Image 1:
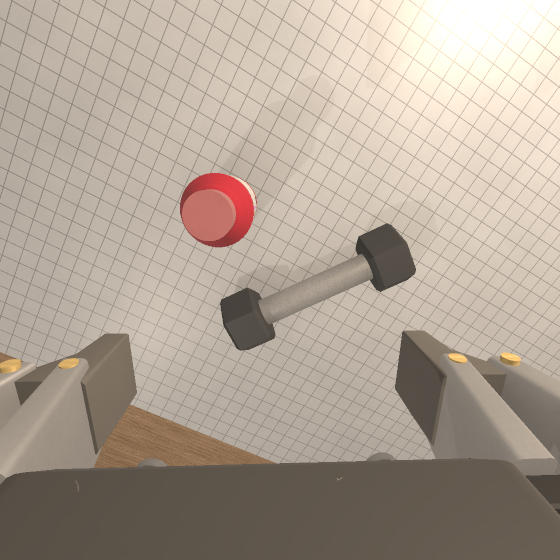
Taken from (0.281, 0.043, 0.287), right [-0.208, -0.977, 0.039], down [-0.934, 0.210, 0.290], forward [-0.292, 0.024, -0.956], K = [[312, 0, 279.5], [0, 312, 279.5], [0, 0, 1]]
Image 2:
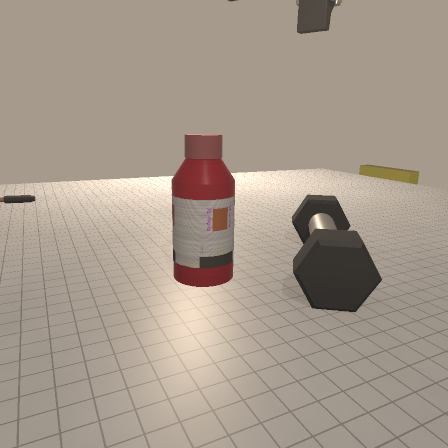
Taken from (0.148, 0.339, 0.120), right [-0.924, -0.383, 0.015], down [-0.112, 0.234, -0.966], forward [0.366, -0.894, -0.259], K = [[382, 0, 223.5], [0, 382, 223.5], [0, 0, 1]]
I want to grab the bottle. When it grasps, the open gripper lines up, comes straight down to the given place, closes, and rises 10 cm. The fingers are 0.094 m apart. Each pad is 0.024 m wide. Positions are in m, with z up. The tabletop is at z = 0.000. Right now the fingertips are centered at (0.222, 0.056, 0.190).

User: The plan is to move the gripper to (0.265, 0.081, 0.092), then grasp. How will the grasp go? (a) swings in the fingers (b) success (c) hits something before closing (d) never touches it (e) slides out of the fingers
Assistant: b

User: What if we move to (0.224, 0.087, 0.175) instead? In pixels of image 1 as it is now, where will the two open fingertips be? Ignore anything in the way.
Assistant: (71, 355) and (307, 352)

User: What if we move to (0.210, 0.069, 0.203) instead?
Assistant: (91, 427) and (380, 421)

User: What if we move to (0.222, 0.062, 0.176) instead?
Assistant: (133, 347) and (370, 345)

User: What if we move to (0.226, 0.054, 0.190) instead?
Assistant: (134, 353) and (403, 349)
